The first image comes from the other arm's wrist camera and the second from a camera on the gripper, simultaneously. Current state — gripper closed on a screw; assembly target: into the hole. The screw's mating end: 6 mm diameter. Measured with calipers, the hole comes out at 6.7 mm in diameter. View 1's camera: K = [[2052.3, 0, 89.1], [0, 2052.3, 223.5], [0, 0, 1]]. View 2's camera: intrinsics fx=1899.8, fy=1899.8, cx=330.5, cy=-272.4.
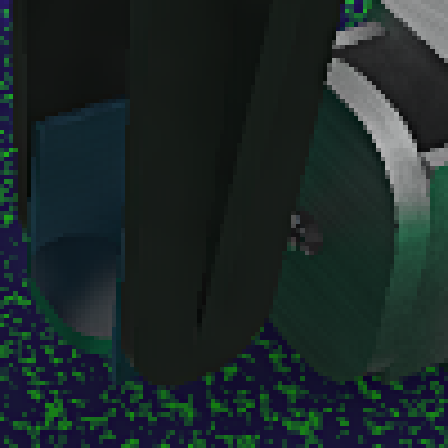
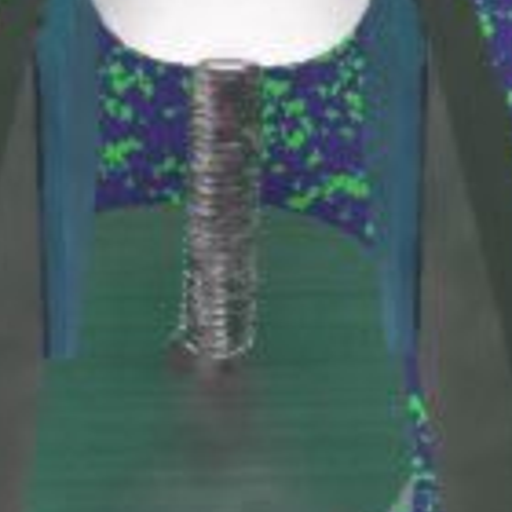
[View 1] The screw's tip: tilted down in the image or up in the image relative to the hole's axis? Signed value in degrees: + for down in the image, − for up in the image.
+2

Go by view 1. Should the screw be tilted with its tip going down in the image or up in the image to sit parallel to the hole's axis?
up

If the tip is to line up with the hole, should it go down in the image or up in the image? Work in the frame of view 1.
down

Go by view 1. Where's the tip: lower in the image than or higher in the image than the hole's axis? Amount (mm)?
higher, 1 mm
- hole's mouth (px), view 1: (306, 232)
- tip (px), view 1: (294, 229)
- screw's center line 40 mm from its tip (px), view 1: (46, 309)
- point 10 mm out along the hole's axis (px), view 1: (248, 253)
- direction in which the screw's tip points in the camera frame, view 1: [0.88, -0.27, 0.39]
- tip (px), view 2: (217, 337)
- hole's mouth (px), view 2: (205, 350)
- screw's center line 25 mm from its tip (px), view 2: (228, 56)
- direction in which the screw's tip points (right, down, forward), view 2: [-0.05, 0.95, 0.30]
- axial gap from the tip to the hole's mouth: 2 mm
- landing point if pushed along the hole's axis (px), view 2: (217, 354)
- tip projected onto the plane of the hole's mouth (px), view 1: (303, 226)
